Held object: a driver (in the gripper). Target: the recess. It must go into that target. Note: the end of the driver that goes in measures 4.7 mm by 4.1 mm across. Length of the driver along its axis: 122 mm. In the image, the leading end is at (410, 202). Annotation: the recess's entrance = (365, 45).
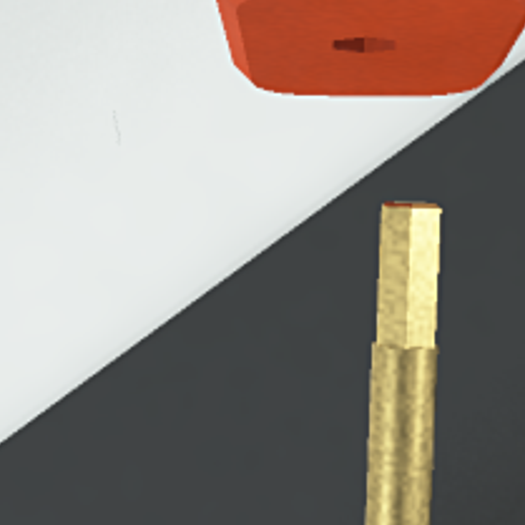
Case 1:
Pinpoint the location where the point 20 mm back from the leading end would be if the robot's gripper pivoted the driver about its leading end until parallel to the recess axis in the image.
(409, 488)

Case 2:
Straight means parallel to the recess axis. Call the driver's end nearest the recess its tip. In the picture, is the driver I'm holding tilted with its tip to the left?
No

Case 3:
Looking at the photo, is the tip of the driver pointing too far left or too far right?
It's pointing too far right.

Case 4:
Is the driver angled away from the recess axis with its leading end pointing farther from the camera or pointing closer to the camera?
Closer

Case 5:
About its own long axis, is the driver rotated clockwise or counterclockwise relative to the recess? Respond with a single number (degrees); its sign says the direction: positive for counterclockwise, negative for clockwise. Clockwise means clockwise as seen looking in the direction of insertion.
2

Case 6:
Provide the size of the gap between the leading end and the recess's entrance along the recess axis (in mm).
10.5 mm

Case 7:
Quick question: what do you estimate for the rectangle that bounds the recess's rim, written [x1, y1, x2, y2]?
[333, 37, 397, 52]

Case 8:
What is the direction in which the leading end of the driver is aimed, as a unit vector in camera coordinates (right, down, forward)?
[0.03, -0.99, -0.15]

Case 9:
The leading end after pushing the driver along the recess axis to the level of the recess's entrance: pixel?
(411, 52)

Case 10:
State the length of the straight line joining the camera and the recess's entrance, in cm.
10.1 cm

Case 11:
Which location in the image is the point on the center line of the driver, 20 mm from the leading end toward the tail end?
(399, 481)
